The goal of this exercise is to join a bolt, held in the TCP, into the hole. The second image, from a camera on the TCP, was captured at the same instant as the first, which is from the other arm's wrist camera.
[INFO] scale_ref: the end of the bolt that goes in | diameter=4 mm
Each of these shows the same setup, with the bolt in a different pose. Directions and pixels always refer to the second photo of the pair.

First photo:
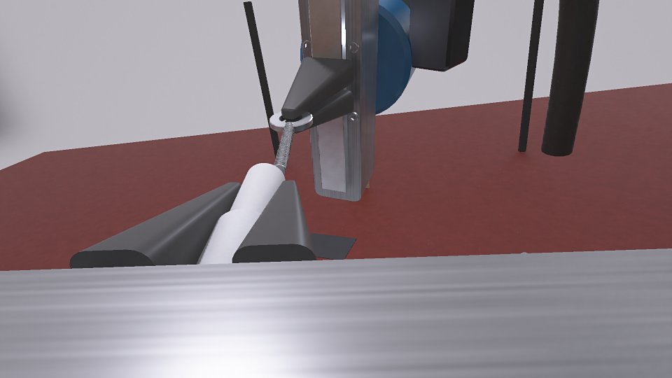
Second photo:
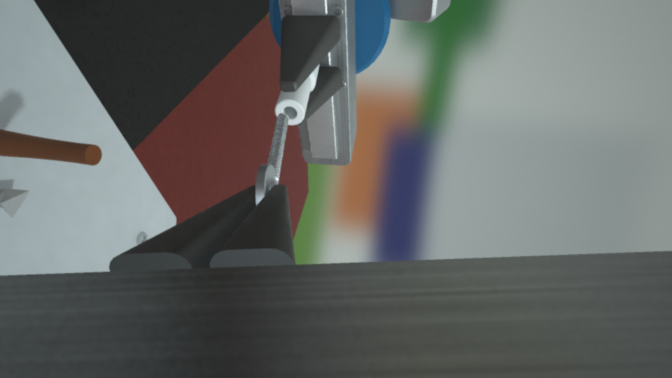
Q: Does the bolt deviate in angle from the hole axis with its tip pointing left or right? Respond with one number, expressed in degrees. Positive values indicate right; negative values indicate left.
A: -4

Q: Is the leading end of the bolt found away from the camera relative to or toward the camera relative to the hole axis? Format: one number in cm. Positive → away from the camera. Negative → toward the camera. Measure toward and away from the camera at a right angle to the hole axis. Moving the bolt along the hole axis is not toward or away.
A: -0.21

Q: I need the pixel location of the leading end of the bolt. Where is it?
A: (283,117)

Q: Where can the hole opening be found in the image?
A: (289,113)

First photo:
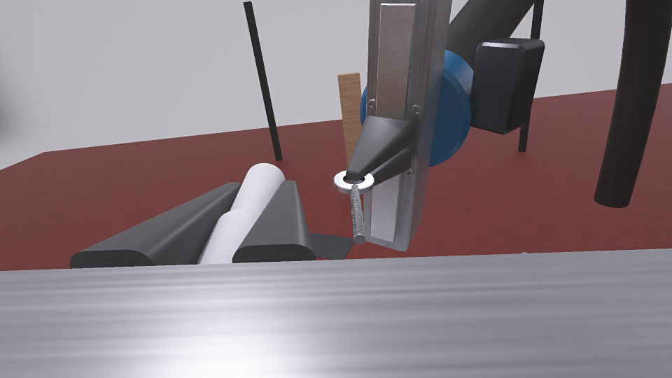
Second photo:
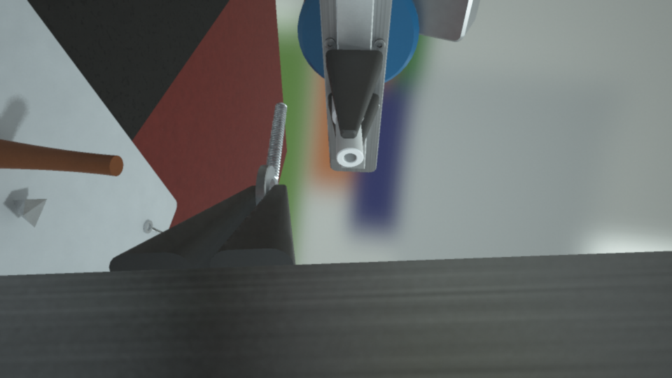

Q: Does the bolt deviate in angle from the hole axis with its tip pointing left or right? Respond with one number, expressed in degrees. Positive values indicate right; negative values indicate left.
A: 0

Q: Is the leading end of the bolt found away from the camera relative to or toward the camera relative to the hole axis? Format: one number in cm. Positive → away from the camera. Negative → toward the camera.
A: -2.39

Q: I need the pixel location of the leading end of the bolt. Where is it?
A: (281,106)

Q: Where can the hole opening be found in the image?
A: (349,158)

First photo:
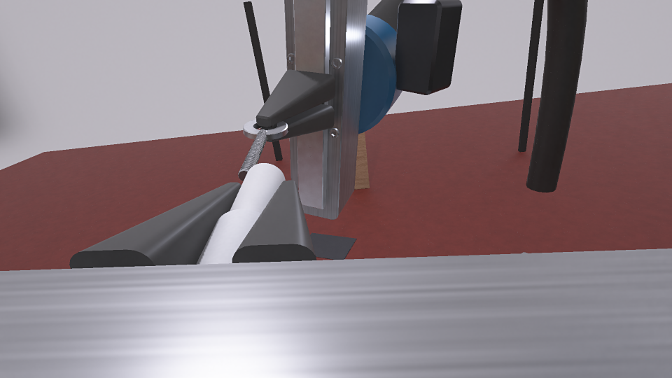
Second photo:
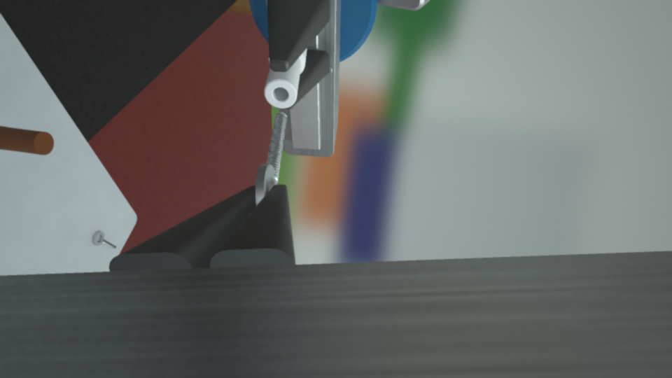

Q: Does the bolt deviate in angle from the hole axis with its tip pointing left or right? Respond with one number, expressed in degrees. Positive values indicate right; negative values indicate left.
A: -1

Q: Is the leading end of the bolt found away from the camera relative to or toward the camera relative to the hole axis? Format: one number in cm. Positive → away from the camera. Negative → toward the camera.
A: 0.65

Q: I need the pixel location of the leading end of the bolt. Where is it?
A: (281,116)

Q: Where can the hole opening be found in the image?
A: (280,94)

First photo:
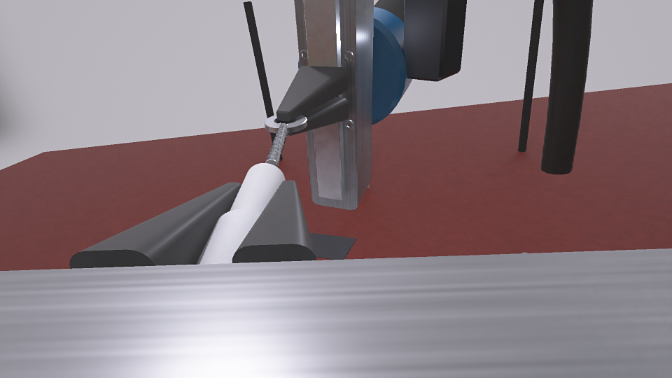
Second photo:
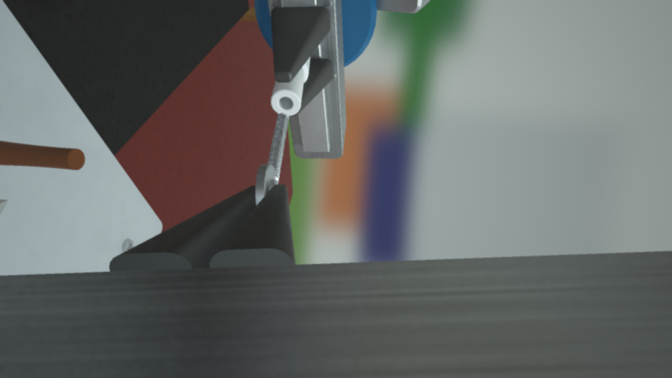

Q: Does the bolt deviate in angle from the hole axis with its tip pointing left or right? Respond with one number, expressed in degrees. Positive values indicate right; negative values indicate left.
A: 0

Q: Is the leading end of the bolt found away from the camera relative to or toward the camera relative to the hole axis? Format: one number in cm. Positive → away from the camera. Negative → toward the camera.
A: 0.00

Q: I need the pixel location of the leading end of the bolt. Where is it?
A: (283,117)

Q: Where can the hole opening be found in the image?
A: (285,103)

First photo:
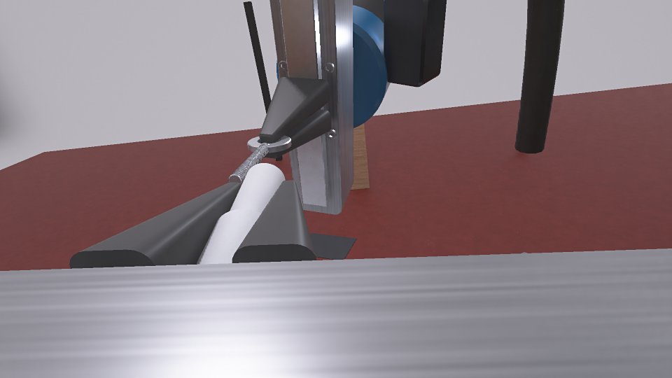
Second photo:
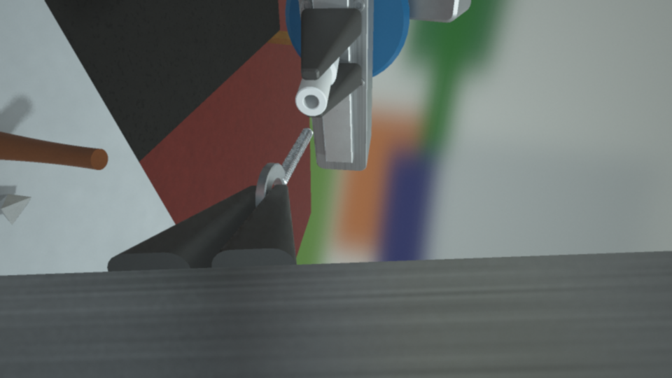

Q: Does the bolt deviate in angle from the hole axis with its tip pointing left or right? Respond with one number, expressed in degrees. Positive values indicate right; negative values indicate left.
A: 8

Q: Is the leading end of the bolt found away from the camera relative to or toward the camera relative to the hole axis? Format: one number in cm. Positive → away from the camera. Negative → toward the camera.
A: 1.00

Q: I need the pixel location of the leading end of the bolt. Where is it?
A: (307,132)

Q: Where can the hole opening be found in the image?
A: (311,102)
